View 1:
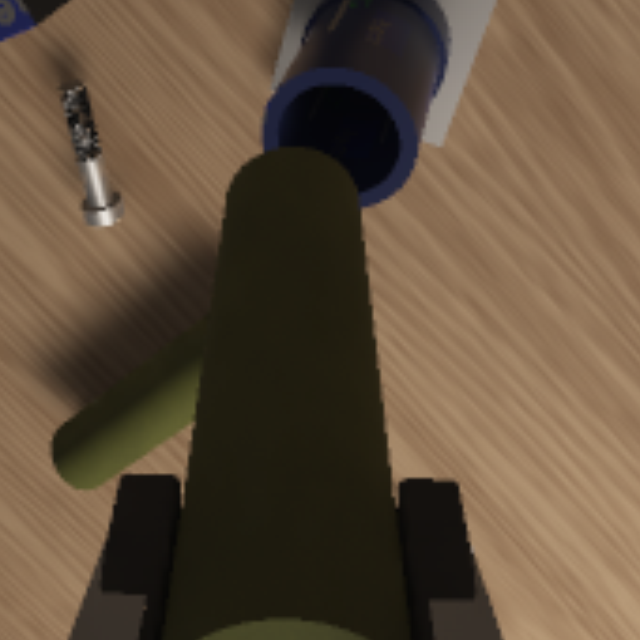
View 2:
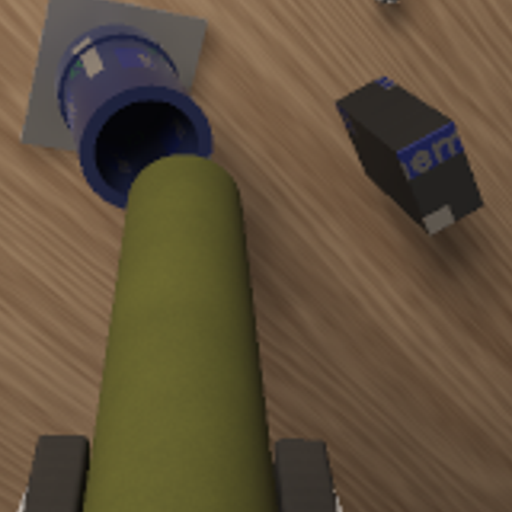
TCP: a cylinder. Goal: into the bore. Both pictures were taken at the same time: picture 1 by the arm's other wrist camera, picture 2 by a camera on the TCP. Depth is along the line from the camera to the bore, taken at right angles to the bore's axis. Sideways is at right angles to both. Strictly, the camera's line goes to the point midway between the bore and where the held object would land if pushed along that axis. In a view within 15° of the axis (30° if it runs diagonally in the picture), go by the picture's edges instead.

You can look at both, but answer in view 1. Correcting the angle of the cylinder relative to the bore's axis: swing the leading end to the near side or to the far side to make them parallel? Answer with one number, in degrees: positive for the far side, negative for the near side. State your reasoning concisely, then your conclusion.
Leading end at [292, 207]
50 mm back along its center line: [290, 344]
If it were straight, that would be at [228, 350]
The difference has a component of 25.9 px to the near side
At about 4.16 px/mm, that's 25.9 / 4.16 = 6.2 mm
Its rear end leans asin(6.2 / 50) = 7° that way, so its leading end points to the far side
Answer: -7
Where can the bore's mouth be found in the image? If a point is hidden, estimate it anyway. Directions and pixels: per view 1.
[338, 140]
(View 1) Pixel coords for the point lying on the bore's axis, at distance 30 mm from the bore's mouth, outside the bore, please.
[313, 200]
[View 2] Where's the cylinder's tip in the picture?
[184, 206]
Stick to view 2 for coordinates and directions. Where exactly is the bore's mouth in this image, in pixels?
[147, 150]
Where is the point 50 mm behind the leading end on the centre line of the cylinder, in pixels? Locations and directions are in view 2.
[183, 322]
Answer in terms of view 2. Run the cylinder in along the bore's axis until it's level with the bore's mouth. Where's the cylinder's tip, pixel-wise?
[158, 154]
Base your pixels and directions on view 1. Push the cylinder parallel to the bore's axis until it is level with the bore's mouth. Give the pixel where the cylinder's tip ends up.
[325, 133]
